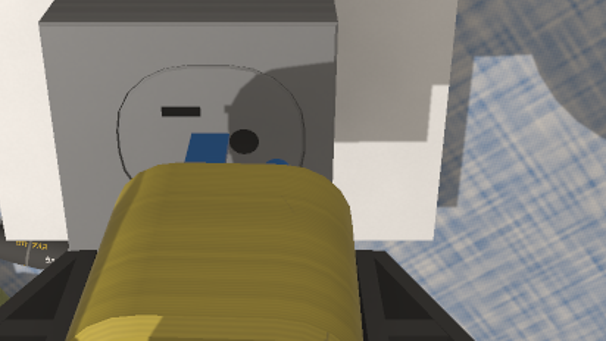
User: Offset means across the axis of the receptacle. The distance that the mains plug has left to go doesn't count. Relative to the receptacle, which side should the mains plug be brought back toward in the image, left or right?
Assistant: Left
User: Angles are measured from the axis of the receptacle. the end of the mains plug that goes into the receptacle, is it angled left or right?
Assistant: right
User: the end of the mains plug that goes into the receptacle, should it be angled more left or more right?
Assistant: left
